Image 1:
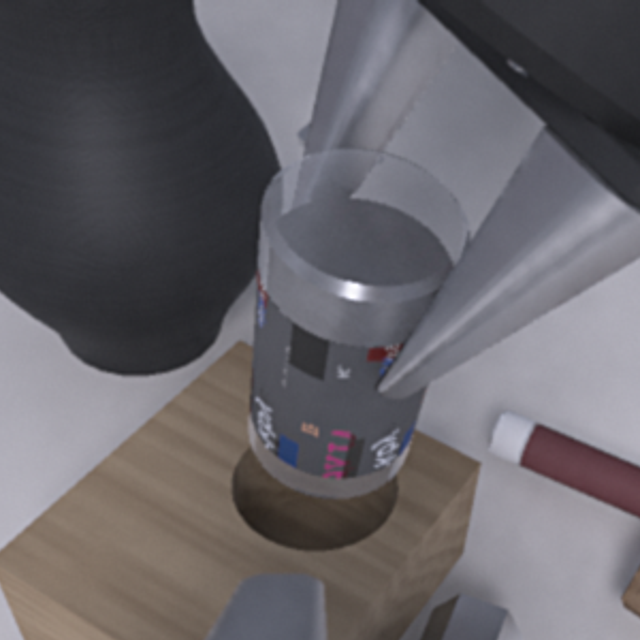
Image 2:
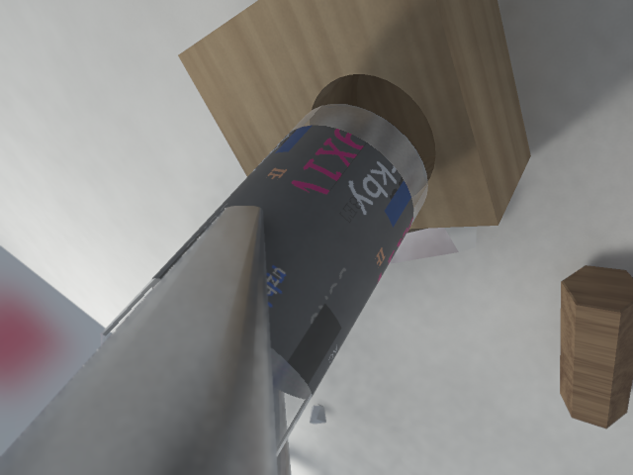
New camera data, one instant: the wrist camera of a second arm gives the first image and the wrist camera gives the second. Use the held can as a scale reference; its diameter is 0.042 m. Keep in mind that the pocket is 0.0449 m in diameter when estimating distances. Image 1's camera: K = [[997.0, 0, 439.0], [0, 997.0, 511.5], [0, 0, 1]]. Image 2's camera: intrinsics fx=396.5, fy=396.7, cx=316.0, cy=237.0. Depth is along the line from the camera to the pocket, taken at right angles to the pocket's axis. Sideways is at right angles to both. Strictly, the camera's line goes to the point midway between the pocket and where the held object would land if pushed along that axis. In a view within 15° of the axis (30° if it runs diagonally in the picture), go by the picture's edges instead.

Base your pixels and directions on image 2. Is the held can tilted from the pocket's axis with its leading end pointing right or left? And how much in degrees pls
Left, 6 degrees

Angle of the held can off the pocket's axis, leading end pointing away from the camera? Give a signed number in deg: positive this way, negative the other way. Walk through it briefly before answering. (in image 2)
Leading end at (360, 165)
30 mm back along its center line: (305, 238)
If it were straight, that would be at (302, 225)
The difference has a component of 8.7 px away from the camera
At about 2.34 px/mm, that's 8.7 / 2.34 = 3.7 mm
Its back end leans asin(3.7 / 30) = 7° that way, so its leading end points towards the camera
Answer: -7

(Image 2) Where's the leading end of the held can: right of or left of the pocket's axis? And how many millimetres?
Right, 2.8 mm

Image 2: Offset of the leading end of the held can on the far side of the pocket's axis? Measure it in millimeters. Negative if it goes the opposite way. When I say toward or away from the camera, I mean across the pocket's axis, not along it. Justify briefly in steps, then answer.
Image 2: leading end at (360, 165), pocket at (367, 145)
Image 1: leading end at (329, 433), pocket at (315, 484)
Let g be the gap along the axis, d the offset away from image 2's camera, and s the offset to the right in image 2
s ≈ 2.8 mm
In image 2 it looks 5.2 mm out along the axis: 0.64 g + 0.77 d - 0.01 s = 5.2
In image 1 it looks 13.2 mm out along the axis: 0.64 g - 0.76 d - 0.1 s = 13.2
Solving: g = 14.7 mm, d = -5.4 mm
Answer: -5.4
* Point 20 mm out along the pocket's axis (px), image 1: (315, 434)
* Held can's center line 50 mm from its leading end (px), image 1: (352, 305)
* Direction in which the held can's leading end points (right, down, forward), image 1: [-0.20, 0.50, 0.84]
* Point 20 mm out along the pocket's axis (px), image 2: (335, 176)
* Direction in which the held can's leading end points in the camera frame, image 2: [0.52, -0.71, 0.48]
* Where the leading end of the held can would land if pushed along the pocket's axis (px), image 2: (383, 141)
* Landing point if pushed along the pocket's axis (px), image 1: (328, 470)
